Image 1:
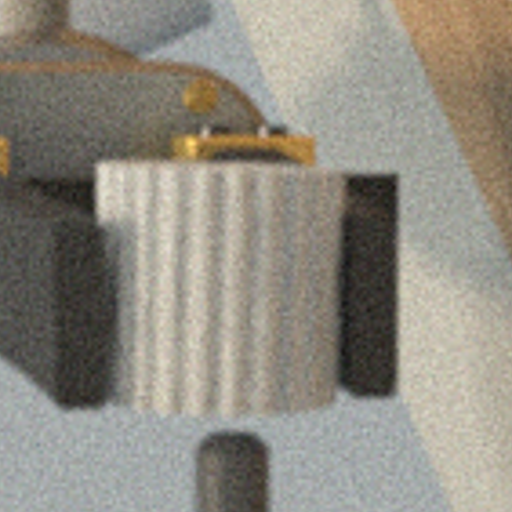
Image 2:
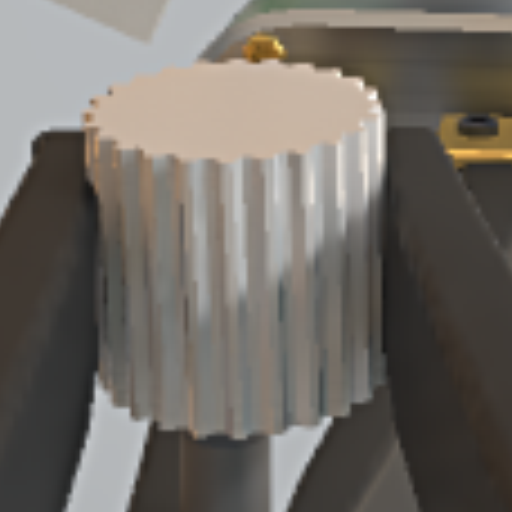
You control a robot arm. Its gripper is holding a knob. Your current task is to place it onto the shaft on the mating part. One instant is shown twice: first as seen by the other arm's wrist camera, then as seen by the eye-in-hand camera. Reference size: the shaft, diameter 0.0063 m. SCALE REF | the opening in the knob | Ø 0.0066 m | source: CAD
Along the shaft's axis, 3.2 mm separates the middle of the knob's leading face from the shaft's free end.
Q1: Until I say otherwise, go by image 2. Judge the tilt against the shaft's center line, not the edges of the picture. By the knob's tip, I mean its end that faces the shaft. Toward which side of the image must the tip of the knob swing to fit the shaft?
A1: Left
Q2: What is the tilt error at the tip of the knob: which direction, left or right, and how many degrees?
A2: Right, 2°
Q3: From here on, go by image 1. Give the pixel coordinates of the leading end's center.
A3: [216, 396]
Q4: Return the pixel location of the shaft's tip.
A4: [231, 434]
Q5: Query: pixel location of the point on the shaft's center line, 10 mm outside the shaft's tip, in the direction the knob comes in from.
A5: [230, 314]
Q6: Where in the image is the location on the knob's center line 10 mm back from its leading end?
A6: [219, 274]
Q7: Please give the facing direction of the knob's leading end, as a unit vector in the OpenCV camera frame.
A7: [-0.03, 0.99, 0.17]
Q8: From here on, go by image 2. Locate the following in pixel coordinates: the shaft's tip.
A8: [224, 412]
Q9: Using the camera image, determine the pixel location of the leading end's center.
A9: [243, 368]
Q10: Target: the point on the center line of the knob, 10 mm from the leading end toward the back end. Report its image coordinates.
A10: [237, 230]
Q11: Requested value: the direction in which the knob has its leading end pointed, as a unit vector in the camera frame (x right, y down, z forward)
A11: [0.04, 0.96, 0.27]
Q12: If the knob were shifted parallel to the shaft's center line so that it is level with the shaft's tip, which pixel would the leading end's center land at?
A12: [243, 411]
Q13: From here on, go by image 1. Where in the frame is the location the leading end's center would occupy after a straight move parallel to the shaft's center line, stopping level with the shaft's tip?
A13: [216, 435]
